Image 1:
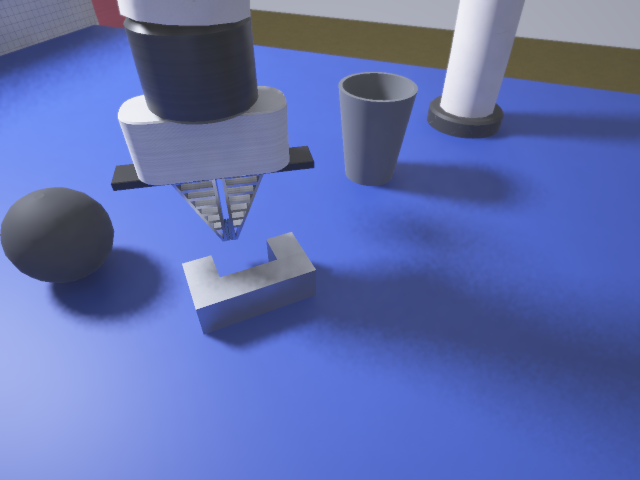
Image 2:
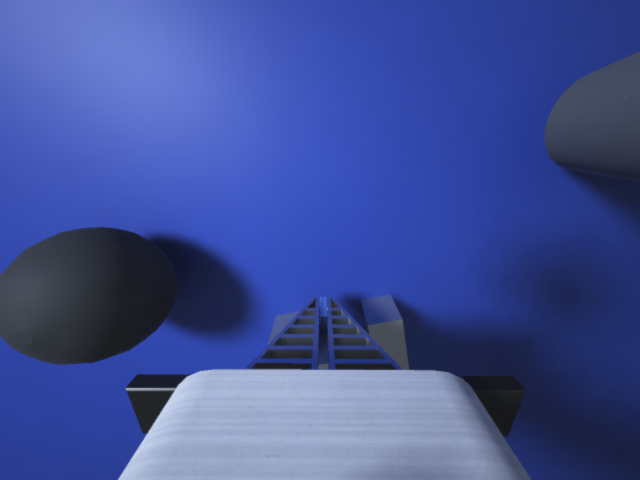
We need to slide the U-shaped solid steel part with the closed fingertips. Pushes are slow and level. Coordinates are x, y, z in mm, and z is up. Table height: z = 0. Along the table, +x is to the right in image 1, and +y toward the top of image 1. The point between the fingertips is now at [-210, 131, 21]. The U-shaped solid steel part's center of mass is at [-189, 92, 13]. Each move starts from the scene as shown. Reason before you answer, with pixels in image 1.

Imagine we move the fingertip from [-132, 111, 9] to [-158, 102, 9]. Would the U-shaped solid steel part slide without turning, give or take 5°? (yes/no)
Center of mass: [252, 283]
Path: [331, 268] to [295, 276]
The line of the push goes through the center of mass.
That leaves almost no lever to turn it.
Answer: yes

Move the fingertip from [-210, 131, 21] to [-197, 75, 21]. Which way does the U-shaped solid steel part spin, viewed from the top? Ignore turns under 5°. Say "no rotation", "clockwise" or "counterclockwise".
Center of mass: [252, 283]
Path: [230, 238] to [235, 294]
Looking along the push, its line passes 12 mm right of the center of mass.
Pushing on the right turns it counterclockwise.
Answer: counterclockwise

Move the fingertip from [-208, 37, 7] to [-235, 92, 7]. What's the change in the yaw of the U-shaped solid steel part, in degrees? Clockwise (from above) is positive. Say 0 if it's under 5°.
Center of mass: [252, 283]
Path: [210, 356] to [189, 289]
Looking along the push, its line passes 41 mm left of the center of mass.
Pushing on the left turns it clockwise.
Answer: 38

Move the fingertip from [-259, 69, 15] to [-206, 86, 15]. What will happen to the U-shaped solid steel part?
Center of mass: [252, 283]
Path: [142, 305] to [225, 287]
The line of the push goes through the center of mass.
That leaves almost no lever to turn it.
Answer: It slides along with almost no turn.

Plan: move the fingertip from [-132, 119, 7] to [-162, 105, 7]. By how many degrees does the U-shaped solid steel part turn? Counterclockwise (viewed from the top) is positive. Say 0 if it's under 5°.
Center of mass: [252, 283]
Path: [331, 262] to [291, 275]
Looking along the push, its line passes 1 mm right of the center of mass.
That leaves almost no lever to turn it.
Answer: 0

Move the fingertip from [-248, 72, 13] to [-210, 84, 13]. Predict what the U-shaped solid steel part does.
Center of mass: [252, 283]
Path: [160, 305] to [219, 291]
The line of the push goes through the center of mass.
That leaves almost no lever to turn it.
Answer: It slides along with almost no turn.
